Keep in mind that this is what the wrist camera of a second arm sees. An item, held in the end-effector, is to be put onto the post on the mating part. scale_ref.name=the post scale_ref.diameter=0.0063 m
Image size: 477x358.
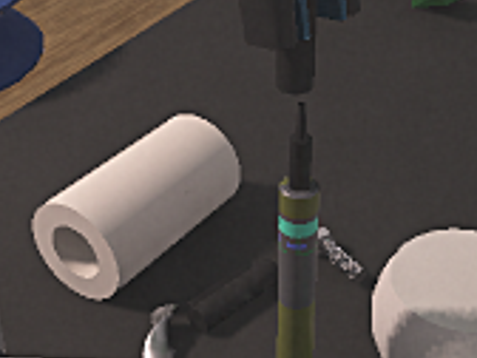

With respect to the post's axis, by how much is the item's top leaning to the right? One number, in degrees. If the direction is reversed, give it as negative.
0
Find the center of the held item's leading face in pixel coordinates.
[294, 85]
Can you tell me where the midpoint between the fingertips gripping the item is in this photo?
[303, 25]
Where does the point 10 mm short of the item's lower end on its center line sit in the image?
[295, 50]
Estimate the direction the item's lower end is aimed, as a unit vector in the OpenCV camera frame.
[-0.06, 0.84, 0.54]
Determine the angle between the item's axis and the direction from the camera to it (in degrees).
60
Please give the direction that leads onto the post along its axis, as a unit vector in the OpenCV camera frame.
[-0.06, 0.84, 0.54]
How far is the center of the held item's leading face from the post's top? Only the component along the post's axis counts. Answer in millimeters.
4.6 mm
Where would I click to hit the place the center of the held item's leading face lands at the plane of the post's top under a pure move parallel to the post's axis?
[294, 101]
